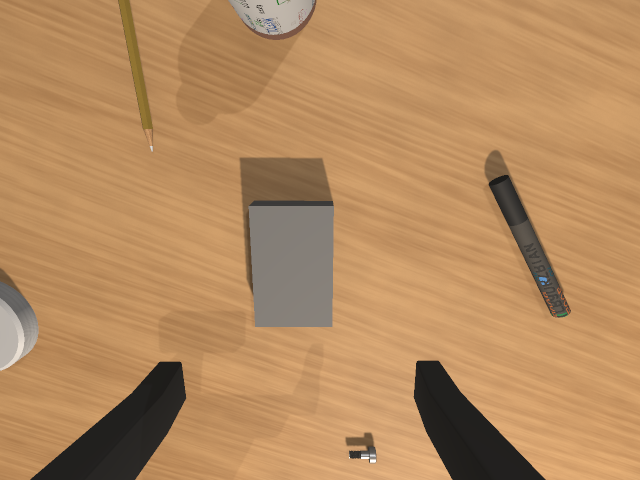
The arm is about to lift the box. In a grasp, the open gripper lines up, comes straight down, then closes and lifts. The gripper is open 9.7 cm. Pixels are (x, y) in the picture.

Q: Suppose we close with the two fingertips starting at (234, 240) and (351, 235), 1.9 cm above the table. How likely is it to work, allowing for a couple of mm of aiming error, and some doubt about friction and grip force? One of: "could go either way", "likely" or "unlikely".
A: likely
